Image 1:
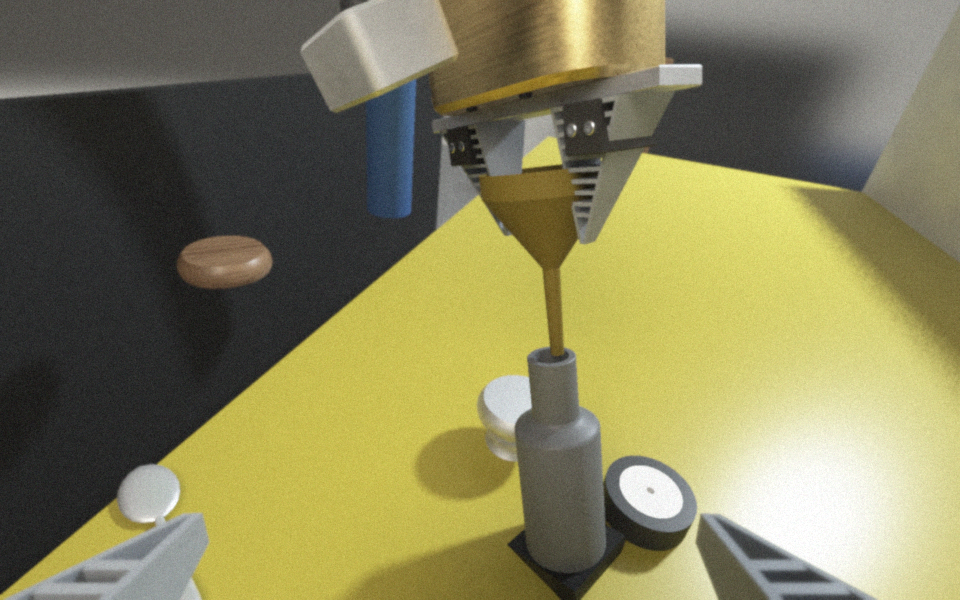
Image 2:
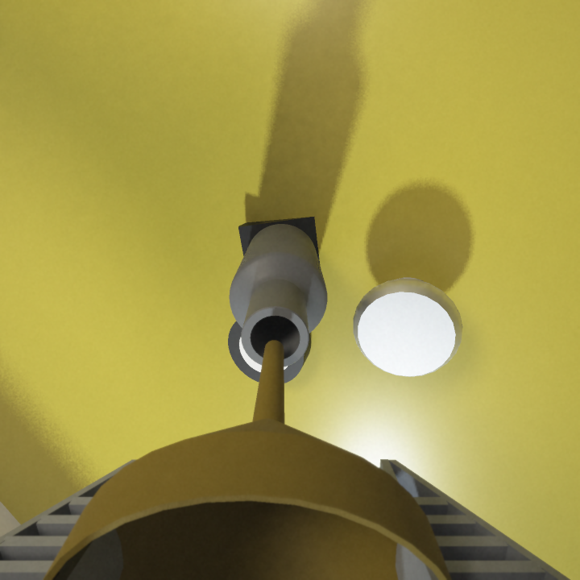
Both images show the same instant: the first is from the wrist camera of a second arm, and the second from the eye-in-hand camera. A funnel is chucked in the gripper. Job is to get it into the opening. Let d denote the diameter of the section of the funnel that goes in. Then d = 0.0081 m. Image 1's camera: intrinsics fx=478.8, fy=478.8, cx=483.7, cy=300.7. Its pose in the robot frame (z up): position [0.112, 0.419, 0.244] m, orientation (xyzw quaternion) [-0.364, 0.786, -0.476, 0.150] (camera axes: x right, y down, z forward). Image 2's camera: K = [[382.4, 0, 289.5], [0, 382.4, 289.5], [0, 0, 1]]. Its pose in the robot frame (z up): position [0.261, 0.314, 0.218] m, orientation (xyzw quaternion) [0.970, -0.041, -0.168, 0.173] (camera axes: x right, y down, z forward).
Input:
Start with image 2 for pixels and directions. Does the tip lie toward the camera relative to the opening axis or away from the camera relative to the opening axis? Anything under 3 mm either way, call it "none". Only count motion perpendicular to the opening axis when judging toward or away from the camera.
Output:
Away

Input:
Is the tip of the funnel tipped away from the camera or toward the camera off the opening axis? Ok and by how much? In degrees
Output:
0°

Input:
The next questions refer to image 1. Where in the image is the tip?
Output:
(557,353)

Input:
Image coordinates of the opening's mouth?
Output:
(551,355)

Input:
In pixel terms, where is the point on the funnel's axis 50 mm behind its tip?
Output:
(549,250)

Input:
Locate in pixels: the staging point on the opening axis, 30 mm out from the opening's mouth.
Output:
(546,295)

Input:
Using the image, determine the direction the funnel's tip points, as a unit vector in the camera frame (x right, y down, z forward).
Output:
[0.11, 0.95, 0.29]

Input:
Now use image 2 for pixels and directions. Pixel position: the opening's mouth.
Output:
(275,338)

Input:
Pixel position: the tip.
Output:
(274,348)

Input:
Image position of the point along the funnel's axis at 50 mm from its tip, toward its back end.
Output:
(265,456)

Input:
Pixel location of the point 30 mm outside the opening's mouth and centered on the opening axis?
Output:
(271,388)

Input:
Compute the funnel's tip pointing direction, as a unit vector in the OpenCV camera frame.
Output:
[0.00, -0.33, 0.95]

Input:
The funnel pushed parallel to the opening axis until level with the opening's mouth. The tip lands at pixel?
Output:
(274,348)

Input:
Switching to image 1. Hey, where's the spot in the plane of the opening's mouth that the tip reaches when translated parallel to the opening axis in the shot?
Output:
(557,353)
